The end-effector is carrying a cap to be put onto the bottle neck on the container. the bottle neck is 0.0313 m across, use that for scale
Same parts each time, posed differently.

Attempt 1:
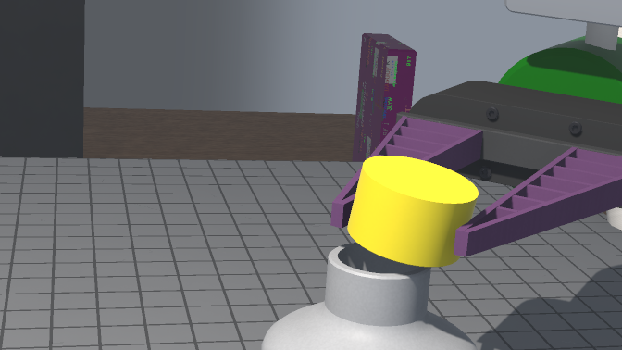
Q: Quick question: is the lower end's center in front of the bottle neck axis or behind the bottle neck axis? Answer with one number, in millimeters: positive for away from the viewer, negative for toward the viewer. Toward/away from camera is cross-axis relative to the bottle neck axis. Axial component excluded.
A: 2.3

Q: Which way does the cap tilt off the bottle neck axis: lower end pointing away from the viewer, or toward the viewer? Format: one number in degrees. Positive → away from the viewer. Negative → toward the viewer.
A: 4

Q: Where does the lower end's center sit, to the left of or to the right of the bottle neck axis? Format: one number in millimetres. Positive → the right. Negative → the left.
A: 6.7

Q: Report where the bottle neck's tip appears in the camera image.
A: x=380, y=258

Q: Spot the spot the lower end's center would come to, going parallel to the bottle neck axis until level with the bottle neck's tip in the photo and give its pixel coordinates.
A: x=402, y=257

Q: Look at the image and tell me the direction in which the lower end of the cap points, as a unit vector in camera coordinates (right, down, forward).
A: [-0.23, 0.91, 0.33]

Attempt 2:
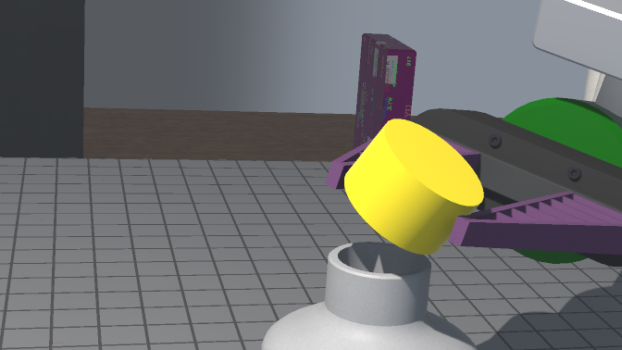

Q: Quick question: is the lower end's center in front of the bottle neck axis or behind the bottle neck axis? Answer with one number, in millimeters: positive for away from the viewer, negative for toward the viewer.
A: -4.0

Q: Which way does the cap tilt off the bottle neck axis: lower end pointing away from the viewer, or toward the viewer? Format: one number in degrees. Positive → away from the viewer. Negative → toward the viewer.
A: 14

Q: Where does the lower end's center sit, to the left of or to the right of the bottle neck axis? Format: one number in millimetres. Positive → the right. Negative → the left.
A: 2.6

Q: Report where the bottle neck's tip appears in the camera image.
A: x=380, y=258

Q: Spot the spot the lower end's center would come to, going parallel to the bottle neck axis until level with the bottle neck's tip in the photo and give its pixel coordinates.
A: x=388, y=263

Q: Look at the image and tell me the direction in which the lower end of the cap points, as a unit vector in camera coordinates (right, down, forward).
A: [-0.58, 0.70, 0.42]
